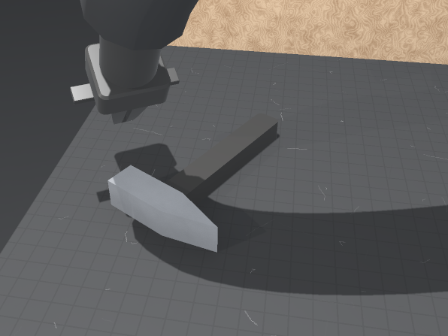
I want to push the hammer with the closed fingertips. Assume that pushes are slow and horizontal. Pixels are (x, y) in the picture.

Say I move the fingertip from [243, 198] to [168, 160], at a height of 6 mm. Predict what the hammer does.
It slides, and turns counterclockwise by about 50° (seen from above).
